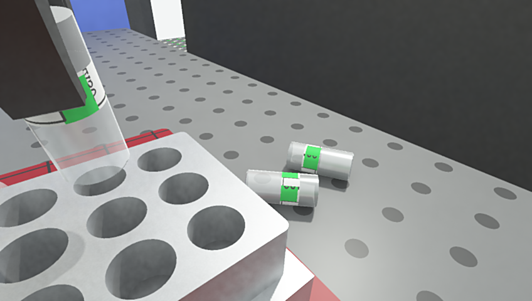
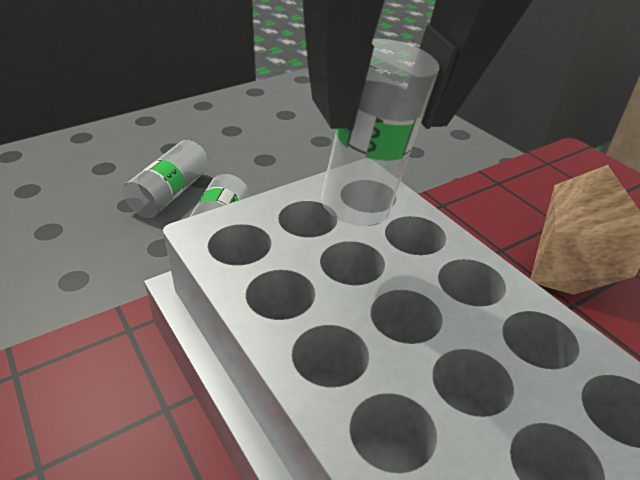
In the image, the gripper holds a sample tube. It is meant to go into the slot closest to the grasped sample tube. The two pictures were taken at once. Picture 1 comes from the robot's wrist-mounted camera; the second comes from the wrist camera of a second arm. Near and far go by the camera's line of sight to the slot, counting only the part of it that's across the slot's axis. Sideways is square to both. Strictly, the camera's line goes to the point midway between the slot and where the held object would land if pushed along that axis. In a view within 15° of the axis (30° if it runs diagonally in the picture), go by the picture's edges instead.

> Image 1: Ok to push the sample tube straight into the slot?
Not yet. Swing the sample tube's back end 5 degrees right and 7 degrees farther from the camera, pivoting on its tip. Shift the sample tube 1.6 mm closer to the camera. Then slide it straight in.
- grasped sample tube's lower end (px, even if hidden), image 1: (97, 163)
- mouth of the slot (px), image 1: (117, 215)
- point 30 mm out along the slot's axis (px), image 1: (98, 163)
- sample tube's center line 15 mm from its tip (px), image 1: (82, 135)
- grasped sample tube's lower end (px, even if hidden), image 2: (355, 205)
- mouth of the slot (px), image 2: (352, 262)
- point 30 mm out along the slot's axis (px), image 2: (358, 201)
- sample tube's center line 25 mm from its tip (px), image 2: (371, 147)
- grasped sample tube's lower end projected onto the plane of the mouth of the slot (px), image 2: (349, 264)
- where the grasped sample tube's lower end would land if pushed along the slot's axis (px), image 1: (116, 214)
